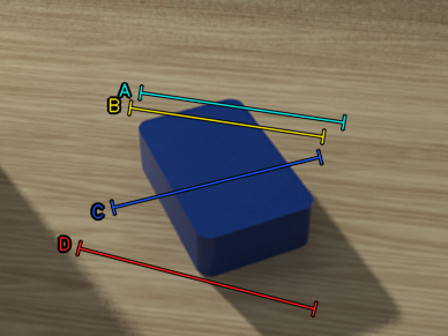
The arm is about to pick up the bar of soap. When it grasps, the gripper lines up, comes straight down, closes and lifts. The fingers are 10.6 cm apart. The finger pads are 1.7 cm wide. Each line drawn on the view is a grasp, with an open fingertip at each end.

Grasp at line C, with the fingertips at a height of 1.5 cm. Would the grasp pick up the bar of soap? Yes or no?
Yes
